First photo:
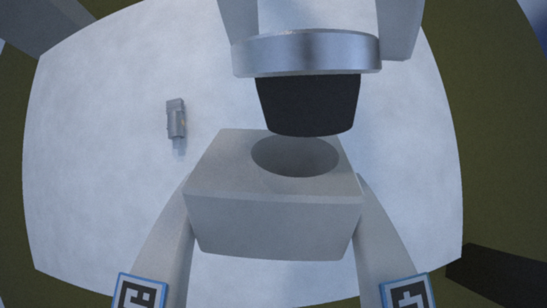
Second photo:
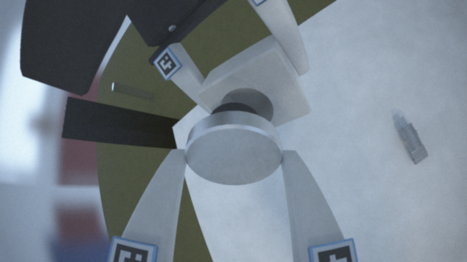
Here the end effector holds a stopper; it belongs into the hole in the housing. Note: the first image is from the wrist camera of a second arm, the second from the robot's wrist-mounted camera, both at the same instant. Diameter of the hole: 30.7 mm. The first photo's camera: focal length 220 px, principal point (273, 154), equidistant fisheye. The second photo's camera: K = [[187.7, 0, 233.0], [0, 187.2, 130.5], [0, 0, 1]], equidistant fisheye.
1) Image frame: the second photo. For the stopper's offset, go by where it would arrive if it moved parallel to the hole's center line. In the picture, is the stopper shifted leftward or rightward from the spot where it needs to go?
It's shifted leftward.
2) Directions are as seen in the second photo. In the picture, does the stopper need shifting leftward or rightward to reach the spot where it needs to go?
It needs shifting rightward.
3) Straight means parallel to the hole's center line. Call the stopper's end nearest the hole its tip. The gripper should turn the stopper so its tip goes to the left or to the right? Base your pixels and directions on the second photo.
So the tip goes to the right.
